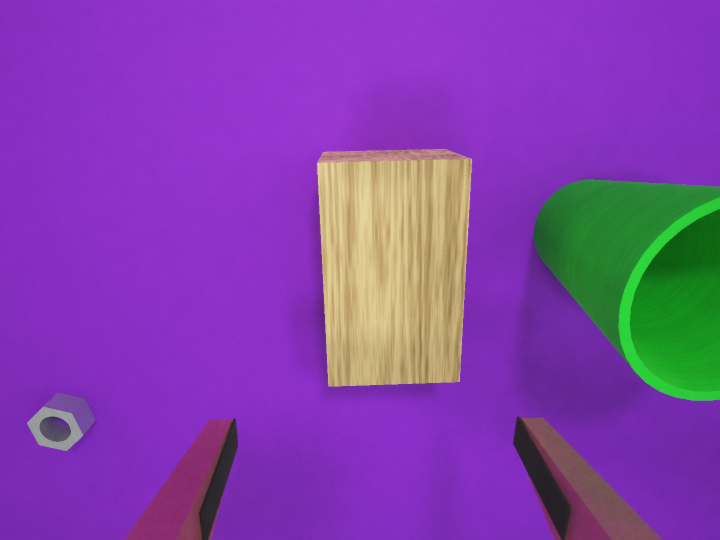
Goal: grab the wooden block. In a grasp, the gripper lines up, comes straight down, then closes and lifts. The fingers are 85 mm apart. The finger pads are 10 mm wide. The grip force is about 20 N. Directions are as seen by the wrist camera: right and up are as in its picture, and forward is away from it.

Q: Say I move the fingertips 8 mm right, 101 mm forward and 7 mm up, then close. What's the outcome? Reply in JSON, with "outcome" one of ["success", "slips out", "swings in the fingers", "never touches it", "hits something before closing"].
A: {"outcome": "success"}
